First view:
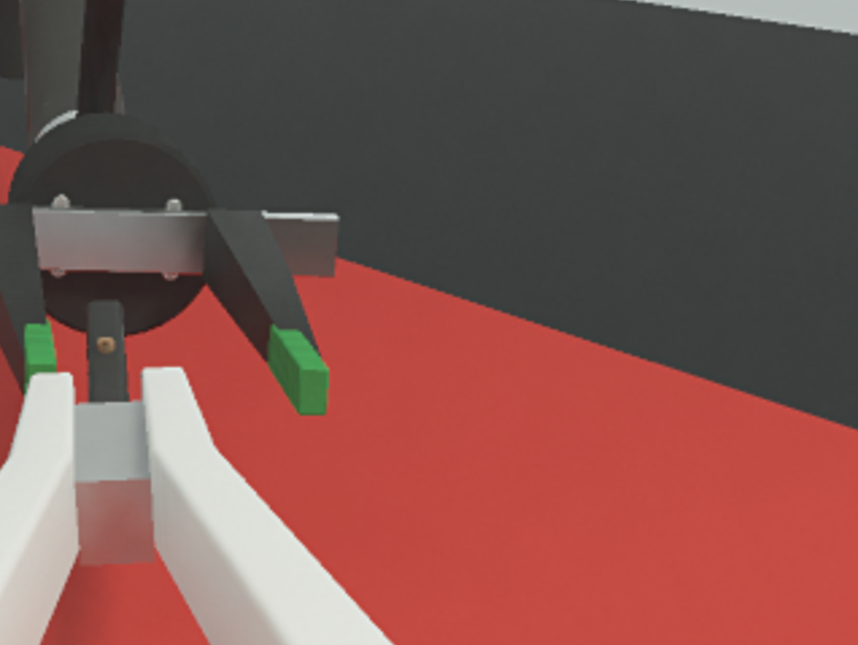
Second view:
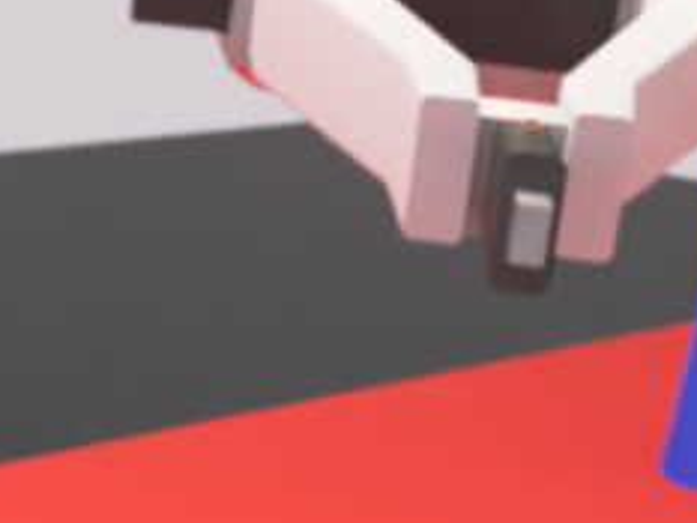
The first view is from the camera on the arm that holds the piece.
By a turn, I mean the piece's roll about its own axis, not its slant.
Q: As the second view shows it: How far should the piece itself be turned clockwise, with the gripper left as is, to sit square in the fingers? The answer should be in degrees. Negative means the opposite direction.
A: 0
